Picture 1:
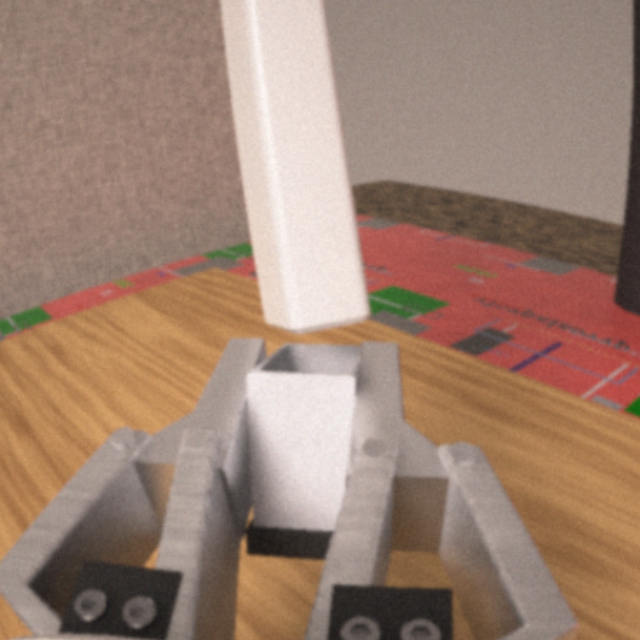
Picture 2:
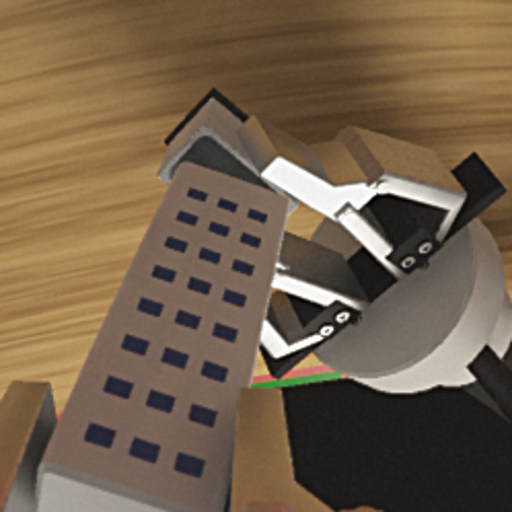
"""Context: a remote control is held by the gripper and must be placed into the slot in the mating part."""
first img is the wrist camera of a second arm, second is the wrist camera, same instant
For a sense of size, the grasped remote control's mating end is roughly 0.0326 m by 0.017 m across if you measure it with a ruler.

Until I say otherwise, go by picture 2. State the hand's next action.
Swing the remote control's tail end 6° right and 9° toward the camera, pivoting on its tip. Twist it 23° clockwise, as seen from its tail end. Move the remote control 0.05 cm left. Then push it straight in.
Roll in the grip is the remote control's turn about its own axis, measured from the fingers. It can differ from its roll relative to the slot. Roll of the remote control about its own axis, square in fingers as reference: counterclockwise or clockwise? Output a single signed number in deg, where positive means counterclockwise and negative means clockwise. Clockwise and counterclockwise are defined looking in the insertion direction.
-17
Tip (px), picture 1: [314, 323]
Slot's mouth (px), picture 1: [314, 357]
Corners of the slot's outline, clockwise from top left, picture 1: [256, 371], [288, 344], [360, 346], [347, 374]
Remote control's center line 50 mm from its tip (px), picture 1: [280, 103]
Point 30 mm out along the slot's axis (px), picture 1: [317, 222]
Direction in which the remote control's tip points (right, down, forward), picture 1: [0.14, 0.95, 0.27]
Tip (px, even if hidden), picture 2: [228, 200]
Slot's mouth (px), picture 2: [228, 189]
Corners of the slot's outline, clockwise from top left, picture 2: [204, 131], [292, 205], [250, 245], [163, 175]
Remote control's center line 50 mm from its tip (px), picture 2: [191, 306]
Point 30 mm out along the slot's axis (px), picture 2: [222, 230]
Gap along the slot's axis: 0.78 cm
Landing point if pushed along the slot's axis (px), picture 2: [229, 191]
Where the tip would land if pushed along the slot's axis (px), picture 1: [313, 357]
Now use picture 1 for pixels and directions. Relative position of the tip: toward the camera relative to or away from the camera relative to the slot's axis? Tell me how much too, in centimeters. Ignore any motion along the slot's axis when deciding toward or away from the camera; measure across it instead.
Toward, 0.06 cm
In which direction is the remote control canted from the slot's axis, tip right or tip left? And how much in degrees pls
Right, 10°
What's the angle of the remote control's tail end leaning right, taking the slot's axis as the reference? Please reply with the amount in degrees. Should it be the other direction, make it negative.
-10
